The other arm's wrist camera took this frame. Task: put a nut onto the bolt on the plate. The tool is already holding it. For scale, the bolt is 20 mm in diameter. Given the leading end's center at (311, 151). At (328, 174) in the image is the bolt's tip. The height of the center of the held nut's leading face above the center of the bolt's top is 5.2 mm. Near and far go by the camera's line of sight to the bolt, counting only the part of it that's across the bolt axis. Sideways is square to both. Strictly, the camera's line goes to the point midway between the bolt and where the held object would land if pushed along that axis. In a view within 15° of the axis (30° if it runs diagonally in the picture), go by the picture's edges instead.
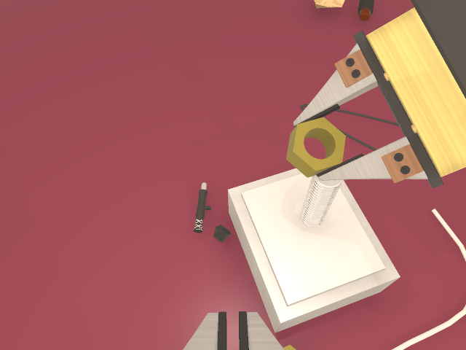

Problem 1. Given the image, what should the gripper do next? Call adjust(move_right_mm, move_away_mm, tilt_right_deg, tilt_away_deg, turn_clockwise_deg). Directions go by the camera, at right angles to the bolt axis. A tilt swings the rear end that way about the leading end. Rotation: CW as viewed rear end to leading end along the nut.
adjust(15.8, -9.1, -13, 12, 0)
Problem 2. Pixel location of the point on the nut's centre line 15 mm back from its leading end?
(318, 144)
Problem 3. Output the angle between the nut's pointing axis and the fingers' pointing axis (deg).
56°
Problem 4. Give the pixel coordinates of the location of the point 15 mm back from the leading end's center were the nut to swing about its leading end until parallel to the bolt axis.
(315, 138)
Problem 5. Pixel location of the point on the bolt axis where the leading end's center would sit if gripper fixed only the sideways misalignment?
(330, 170)
